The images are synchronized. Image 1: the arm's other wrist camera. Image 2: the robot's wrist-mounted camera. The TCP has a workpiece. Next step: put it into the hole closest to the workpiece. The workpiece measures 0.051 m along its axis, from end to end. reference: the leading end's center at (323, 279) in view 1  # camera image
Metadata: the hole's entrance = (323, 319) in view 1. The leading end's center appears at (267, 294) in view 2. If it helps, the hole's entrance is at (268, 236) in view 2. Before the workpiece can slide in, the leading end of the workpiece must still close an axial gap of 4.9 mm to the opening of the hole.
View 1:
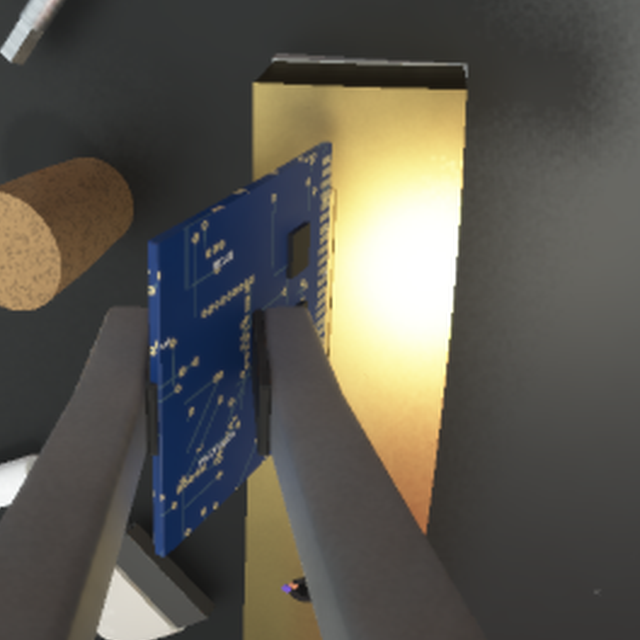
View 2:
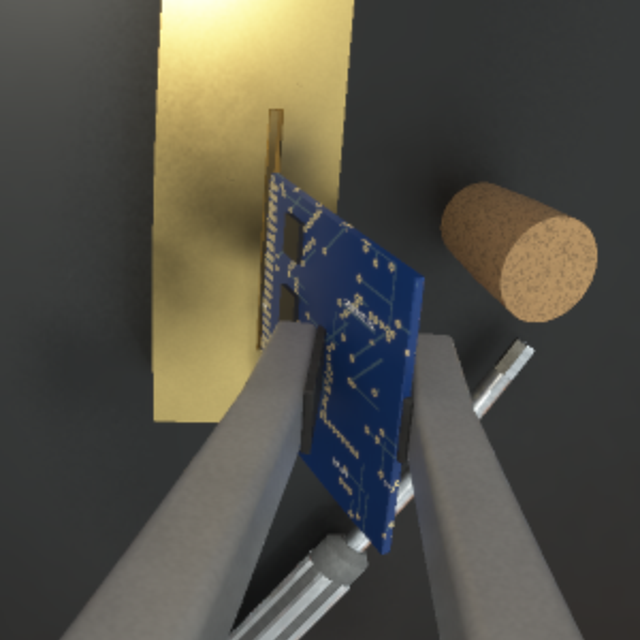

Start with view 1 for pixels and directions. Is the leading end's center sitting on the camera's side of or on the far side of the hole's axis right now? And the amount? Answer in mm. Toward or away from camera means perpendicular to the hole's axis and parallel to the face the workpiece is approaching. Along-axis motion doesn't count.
camera's side, 10.4 mm
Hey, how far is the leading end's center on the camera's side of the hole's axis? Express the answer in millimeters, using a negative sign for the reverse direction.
+10.4
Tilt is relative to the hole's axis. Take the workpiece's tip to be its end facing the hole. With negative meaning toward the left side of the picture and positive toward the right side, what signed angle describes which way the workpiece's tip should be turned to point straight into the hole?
-16°
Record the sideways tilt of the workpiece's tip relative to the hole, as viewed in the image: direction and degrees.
Right, 16°
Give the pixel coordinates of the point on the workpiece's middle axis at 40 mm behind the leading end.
(200, 381)
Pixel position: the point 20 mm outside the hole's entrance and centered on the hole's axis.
(305, 373)
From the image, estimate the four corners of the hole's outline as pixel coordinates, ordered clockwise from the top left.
(321, 190), (334, 190), (322, 432), (311, 431)
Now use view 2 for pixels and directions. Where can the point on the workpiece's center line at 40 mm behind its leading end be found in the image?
(365, 396)
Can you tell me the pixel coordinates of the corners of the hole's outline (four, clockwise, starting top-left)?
(270, 110), (282, 111), (268, 349), (258, 348)
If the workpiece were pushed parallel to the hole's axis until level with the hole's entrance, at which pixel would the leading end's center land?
(264, 284)
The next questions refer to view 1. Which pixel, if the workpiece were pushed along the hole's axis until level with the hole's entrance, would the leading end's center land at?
(326, 267)
